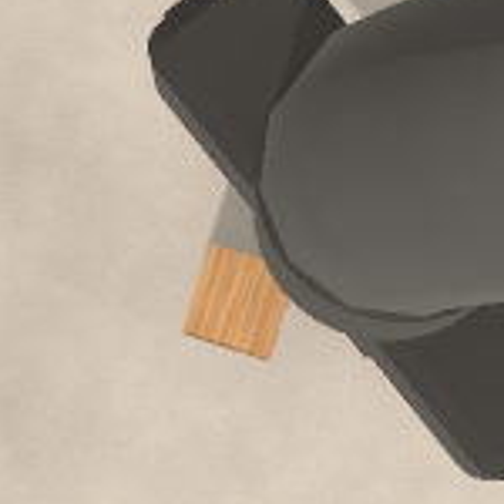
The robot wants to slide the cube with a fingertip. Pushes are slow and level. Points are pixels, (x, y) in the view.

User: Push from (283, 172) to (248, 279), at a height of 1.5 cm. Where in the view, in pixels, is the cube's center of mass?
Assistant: (240, 303)

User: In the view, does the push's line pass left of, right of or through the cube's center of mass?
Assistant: Through it

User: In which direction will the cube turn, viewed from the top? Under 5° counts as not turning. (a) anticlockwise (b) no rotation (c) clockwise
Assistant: b
